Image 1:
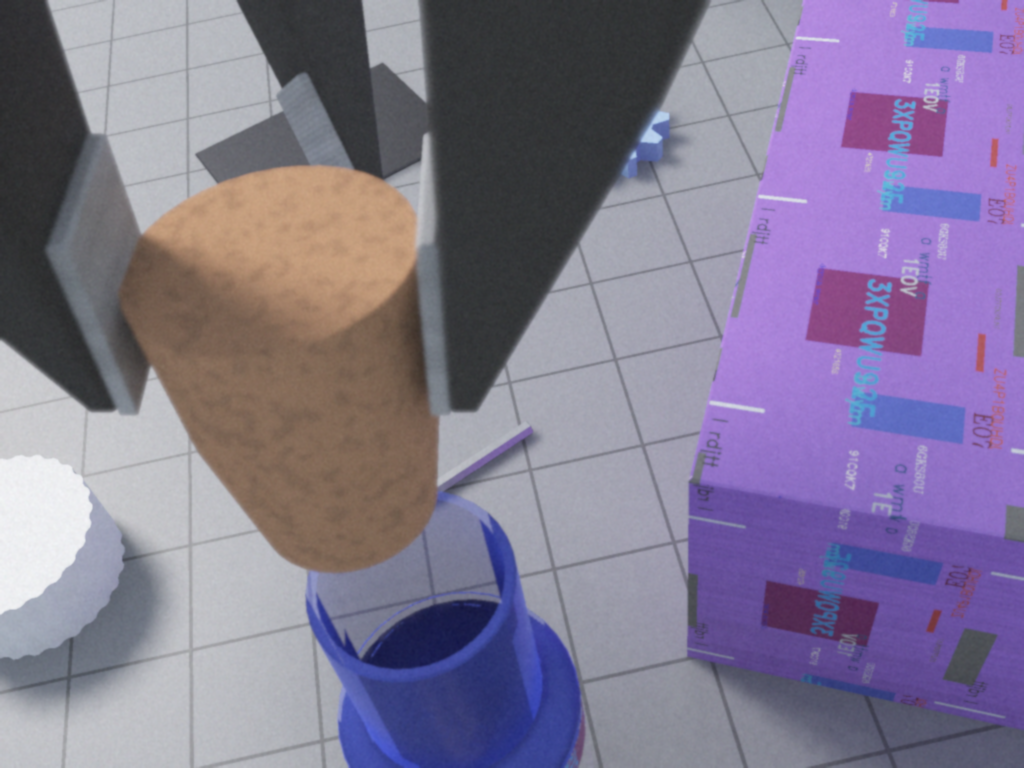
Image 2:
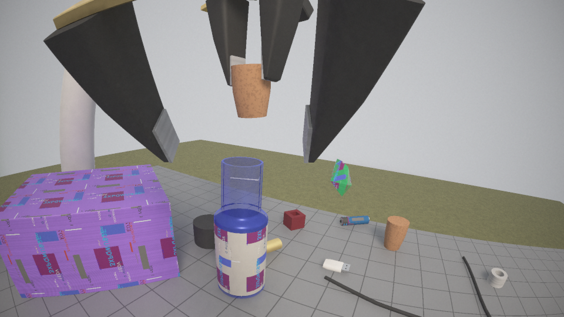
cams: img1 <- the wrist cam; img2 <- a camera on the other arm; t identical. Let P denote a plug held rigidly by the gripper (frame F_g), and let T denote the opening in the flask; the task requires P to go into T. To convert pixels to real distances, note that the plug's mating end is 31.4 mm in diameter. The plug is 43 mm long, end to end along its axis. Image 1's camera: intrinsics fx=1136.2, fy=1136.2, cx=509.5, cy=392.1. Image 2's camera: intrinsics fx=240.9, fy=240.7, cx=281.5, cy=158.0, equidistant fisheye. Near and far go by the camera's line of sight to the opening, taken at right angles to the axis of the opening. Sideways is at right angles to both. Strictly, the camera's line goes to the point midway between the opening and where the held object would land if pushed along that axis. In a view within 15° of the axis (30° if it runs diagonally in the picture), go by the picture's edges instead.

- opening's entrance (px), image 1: (410, 579)
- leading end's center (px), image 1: (349, 500)
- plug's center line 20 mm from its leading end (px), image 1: (316, 397)
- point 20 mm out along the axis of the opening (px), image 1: (385, 516)
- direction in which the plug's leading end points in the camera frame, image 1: [0.11, 0.70, 0.70]
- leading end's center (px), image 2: (252, 116)
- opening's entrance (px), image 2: (242, 161)
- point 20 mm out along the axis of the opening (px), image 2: (243, 137)
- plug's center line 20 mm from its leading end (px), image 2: (251, 92)
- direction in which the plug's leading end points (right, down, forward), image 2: [0.01, 0.95, 0.30]
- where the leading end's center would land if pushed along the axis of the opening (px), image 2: (249, 160)
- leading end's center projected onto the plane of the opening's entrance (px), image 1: (403, 625)

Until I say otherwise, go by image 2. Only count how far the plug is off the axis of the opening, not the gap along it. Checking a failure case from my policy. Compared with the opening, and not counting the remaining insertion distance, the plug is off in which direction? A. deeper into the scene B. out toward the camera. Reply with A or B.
A

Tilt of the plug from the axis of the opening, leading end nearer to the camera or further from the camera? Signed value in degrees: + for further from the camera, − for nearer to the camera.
5

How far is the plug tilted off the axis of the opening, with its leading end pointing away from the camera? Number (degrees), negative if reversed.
5

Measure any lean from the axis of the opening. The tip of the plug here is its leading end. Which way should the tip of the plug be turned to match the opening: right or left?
Left

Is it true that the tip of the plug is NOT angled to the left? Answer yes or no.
yes

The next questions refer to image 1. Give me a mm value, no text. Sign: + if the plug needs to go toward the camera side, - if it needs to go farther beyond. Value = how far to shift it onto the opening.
-7.5

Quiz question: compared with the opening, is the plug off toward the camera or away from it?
Toward it
